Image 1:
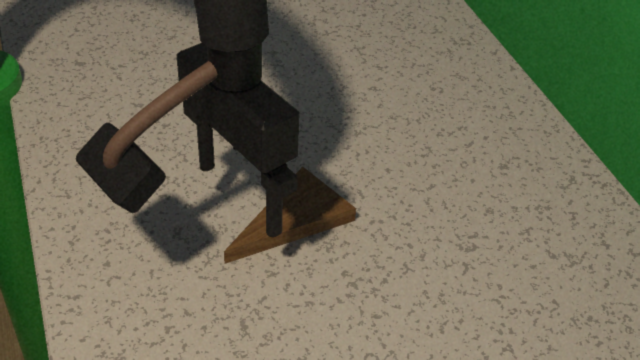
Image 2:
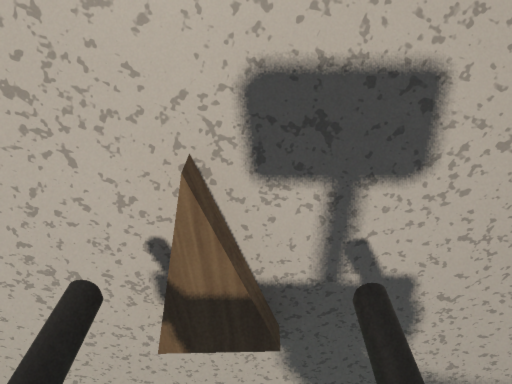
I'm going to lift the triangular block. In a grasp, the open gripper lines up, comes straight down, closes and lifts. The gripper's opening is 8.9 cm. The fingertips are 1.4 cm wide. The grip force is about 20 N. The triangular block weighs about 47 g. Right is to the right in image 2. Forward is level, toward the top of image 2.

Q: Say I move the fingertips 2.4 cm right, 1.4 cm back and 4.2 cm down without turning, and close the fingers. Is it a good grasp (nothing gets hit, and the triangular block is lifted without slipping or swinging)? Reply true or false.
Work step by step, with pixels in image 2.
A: Open fingertips: (194, 240) and (376, 242)
Their height above the table: 0.5 cm
Way in: a finger hits the triangular block at (188, 254).
Answer: false
